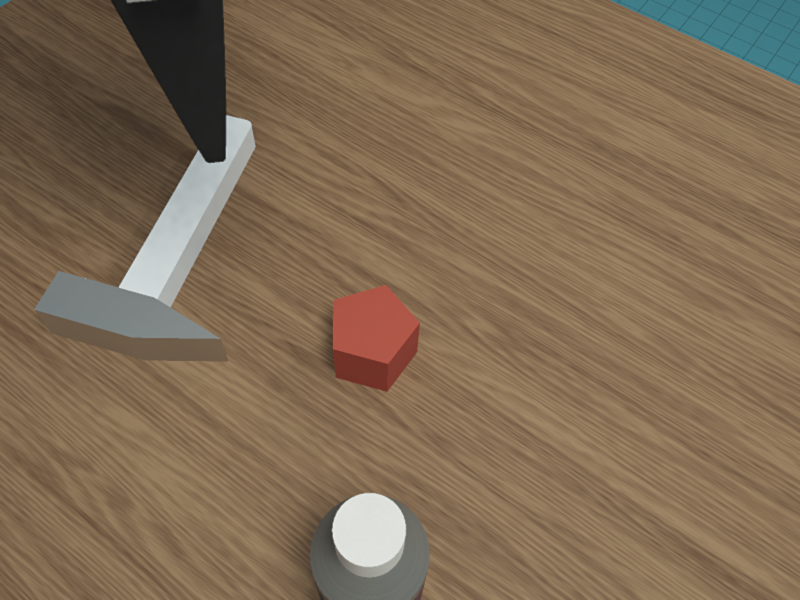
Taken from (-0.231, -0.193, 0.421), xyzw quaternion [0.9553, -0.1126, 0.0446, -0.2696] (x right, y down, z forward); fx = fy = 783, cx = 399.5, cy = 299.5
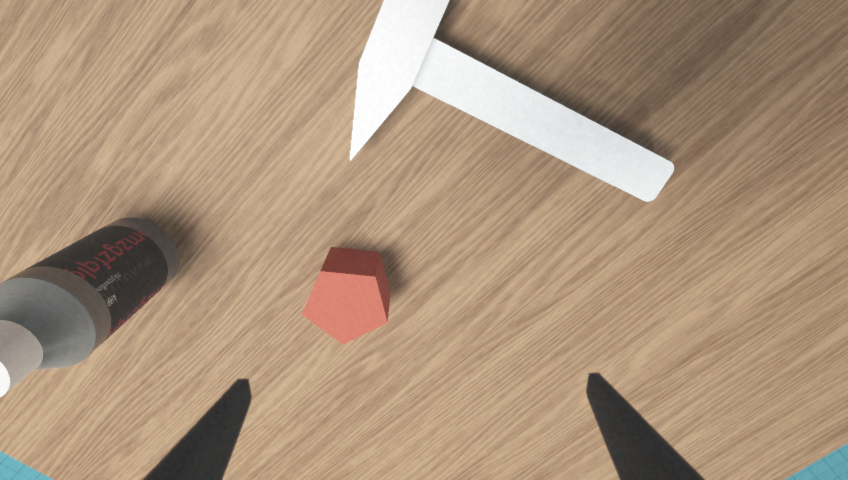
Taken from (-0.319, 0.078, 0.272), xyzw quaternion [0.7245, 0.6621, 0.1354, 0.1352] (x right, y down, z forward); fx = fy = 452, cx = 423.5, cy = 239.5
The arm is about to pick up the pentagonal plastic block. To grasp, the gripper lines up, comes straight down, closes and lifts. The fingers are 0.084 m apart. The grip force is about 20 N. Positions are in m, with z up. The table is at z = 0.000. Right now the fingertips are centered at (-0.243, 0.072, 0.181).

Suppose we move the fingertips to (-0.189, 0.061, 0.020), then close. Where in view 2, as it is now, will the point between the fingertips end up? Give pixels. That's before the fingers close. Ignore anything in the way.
(407, 282)

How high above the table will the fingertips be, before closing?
0.020 m

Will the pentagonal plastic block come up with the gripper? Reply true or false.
false
